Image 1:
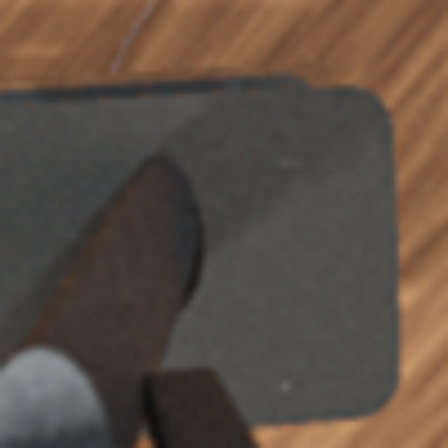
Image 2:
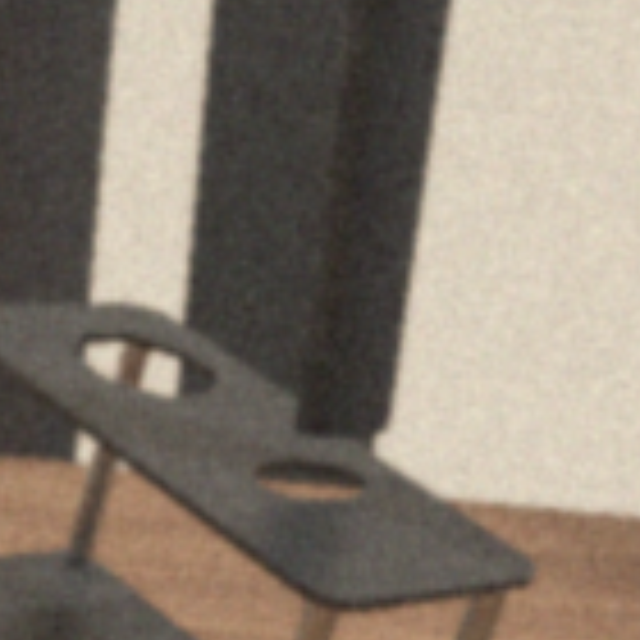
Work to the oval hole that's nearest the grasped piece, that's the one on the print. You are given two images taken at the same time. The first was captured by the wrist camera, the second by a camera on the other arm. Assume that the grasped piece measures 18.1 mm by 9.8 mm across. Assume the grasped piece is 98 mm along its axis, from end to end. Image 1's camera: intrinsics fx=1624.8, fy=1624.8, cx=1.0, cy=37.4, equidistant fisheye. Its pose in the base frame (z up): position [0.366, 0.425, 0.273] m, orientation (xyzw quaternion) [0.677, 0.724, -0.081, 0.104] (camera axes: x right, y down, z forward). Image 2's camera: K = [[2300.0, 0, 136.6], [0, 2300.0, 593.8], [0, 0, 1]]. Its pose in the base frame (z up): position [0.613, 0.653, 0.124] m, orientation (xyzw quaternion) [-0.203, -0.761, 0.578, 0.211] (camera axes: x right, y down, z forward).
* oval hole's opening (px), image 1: (159, 244)
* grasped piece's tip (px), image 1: (161, 224)
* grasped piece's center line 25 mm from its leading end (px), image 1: (143, 263)
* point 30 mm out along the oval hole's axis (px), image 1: (185, 279)
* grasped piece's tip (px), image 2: (342, 427)
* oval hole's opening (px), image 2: (310, 479)
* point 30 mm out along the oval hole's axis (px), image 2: (371, 292)
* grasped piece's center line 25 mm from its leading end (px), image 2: (365, 261)
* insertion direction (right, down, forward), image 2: [-0.26, 0.87, 0.43]
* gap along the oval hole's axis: 8 mm
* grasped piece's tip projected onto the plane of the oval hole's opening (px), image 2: (326, 476)
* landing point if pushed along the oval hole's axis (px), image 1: (154, 216)
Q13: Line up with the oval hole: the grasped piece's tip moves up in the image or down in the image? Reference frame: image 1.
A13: down
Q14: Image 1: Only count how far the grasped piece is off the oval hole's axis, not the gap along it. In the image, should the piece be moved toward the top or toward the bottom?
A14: Bottom
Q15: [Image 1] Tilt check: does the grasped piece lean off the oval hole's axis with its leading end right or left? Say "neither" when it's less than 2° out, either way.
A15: right
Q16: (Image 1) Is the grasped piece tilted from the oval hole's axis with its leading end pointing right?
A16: yes
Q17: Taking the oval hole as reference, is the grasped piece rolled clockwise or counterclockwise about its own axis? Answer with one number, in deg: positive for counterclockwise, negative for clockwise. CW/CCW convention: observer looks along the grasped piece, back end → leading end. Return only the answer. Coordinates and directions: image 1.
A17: 0.4
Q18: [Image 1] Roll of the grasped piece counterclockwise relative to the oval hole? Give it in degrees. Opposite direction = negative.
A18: 0.4
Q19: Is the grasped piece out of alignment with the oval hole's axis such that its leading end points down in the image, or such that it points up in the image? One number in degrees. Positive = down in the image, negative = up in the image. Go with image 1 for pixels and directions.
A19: -3.4
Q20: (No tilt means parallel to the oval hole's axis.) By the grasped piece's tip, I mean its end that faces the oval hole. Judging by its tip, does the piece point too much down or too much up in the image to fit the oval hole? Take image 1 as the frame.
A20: up
